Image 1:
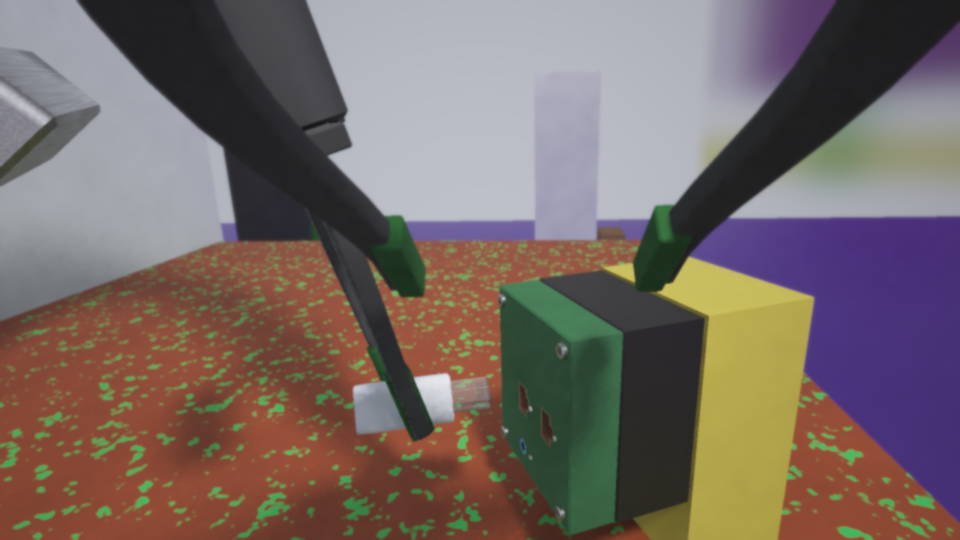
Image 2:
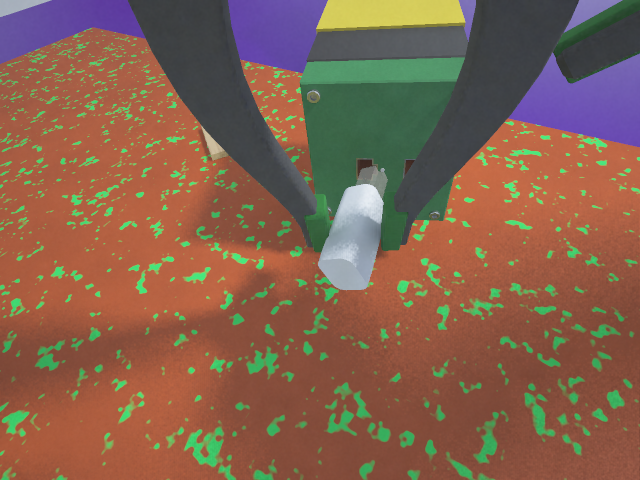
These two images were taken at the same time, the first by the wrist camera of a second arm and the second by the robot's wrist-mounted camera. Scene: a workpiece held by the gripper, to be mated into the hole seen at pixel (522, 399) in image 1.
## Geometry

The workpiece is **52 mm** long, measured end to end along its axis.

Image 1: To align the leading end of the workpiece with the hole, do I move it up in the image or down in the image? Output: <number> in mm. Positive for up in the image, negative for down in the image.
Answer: -5.5
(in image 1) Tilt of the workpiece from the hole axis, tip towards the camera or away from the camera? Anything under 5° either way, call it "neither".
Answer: Towards
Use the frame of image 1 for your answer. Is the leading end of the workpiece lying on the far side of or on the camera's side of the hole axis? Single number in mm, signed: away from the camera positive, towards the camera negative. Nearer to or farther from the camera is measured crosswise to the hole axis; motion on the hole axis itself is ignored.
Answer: -9.3
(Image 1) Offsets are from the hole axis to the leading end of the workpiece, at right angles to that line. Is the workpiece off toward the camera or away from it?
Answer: toward
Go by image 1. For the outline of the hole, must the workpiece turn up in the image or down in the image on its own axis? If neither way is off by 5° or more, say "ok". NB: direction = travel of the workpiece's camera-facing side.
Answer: Down
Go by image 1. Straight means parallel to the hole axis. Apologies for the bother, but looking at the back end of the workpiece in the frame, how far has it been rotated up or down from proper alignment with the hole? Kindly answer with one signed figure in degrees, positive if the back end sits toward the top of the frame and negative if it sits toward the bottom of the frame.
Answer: +4°
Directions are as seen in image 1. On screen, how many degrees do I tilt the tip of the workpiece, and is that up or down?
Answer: 4°, up
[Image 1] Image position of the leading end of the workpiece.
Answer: (487, 391)
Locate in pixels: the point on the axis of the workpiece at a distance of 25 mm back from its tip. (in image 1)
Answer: (425, 400)
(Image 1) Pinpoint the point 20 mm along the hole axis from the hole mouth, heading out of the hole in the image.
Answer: (478, 408)
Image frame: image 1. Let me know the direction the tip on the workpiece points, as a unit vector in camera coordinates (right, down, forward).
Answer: [0.98, -0.10, 0.15]
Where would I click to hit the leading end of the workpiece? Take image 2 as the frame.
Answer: (373, 177)
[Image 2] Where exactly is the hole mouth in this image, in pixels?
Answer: (364, 169)
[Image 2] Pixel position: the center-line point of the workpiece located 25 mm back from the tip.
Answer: (360, 219)
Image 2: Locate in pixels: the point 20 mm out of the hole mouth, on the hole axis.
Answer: (361, 197)
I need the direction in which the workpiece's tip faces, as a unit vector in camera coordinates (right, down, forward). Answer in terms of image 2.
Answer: [0.29, -0.75, 0.60]
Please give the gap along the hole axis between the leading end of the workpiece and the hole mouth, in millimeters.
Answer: 17.2
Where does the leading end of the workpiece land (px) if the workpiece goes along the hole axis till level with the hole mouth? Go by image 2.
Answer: (375, 153)
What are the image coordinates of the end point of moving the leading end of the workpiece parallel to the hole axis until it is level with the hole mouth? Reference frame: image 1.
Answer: (527, 384)
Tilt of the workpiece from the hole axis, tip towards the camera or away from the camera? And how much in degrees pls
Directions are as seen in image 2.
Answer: 2° towards
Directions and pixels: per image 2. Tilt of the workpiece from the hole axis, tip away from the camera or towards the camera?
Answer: Towards
